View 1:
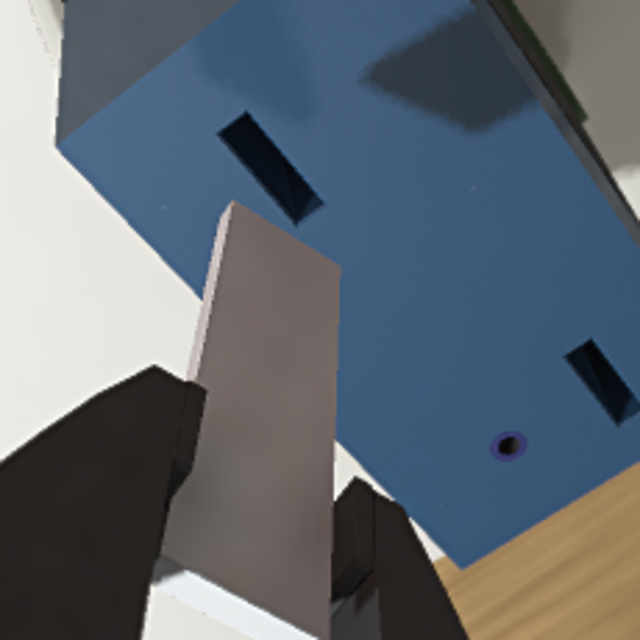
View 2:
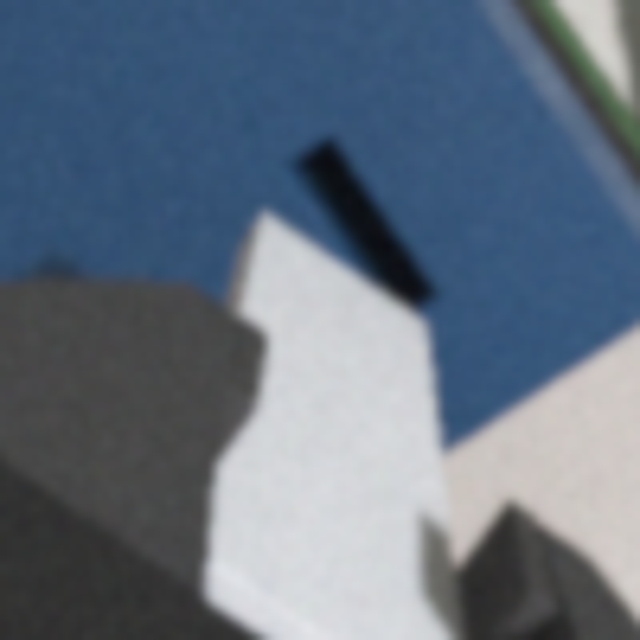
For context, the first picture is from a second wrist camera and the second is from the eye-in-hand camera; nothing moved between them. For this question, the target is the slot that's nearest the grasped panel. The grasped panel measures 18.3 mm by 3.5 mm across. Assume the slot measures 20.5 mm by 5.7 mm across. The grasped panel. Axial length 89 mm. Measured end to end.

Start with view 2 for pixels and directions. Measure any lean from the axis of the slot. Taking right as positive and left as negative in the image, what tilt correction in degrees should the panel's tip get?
7°
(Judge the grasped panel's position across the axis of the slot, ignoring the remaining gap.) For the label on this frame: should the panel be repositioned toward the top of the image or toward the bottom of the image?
Top
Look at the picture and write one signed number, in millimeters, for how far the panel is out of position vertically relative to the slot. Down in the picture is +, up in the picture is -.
+2 mm
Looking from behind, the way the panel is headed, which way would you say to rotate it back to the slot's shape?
Clockwise.
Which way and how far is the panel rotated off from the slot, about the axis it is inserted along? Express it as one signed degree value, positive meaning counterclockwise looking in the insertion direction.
+20°
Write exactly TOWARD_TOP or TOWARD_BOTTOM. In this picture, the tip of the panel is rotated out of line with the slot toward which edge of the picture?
TOWARD_TOP
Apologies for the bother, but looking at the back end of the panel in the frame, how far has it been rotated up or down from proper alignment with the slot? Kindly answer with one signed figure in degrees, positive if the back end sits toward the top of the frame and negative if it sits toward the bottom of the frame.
-6°
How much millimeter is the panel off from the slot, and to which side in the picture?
1 mm to the right
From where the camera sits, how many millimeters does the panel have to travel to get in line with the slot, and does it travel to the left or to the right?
1 mm, to the left
